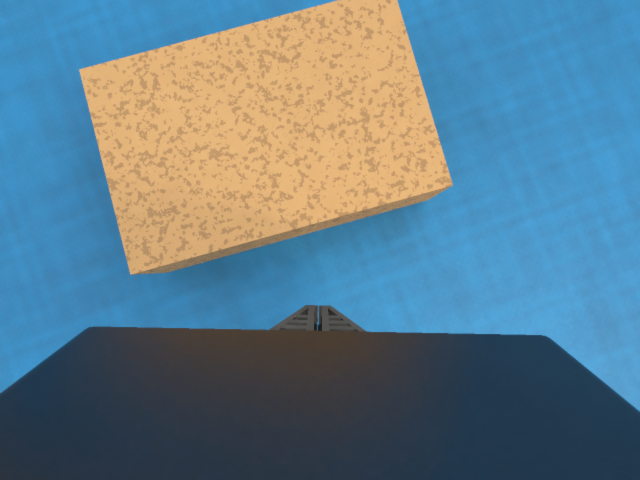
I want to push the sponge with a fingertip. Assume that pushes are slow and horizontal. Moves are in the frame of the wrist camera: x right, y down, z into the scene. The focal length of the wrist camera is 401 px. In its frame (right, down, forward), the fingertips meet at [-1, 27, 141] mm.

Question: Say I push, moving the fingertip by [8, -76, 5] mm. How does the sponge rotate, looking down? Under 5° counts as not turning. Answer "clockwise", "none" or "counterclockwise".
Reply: counterclockwise

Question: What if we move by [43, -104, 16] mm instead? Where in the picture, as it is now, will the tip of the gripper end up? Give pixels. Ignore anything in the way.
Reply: [428, 42]
